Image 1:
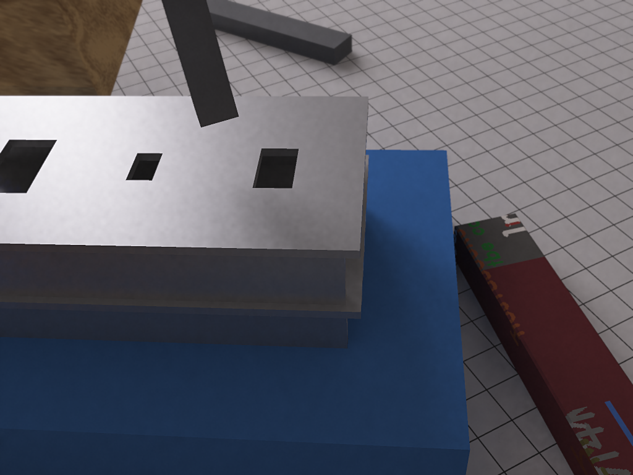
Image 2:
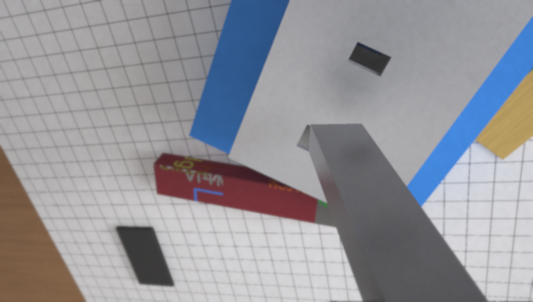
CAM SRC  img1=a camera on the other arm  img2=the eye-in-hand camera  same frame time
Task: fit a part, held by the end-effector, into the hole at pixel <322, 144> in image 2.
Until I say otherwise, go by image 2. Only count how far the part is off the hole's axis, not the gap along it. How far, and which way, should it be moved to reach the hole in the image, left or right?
3 mm left
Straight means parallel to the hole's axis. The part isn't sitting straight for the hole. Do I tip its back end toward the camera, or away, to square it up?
Away
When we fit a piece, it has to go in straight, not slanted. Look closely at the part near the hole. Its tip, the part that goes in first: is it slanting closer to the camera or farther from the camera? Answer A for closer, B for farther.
B
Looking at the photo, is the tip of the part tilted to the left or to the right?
To the left.
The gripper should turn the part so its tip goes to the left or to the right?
So the tip goes to the right.
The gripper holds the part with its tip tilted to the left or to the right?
The tip is tilted to the left.
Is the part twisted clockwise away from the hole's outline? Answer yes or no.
No
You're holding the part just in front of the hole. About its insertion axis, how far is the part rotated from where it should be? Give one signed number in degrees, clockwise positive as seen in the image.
-21°
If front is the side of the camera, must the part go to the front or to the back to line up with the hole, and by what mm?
To the back, 12 mm.
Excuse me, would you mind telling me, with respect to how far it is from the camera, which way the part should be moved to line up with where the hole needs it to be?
Farther from the camera
